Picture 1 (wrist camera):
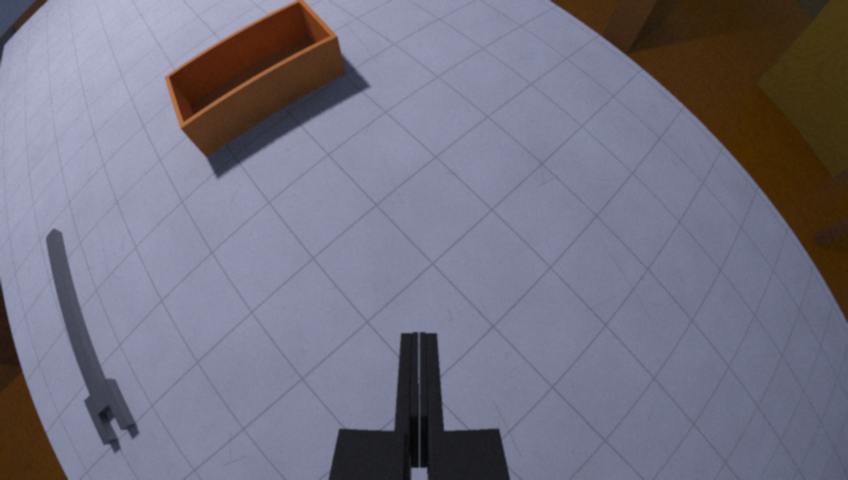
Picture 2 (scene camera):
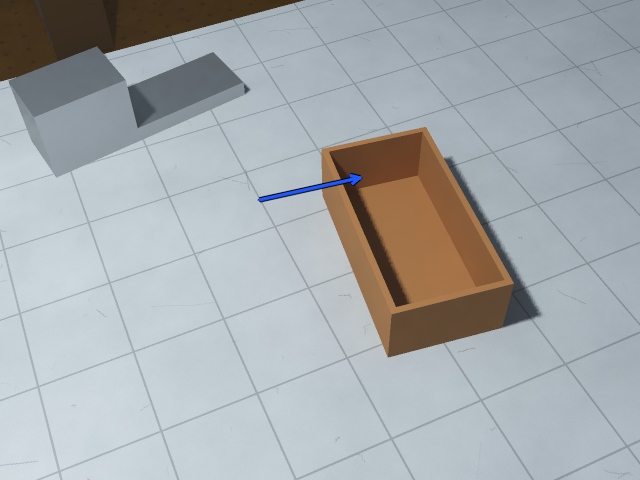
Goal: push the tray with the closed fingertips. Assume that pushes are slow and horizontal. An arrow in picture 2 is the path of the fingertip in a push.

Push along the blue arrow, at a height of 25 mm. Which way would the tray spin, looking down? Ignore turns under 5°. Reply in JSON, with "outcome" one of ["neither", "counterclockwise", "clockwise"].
{"outcome": "clockwise"}
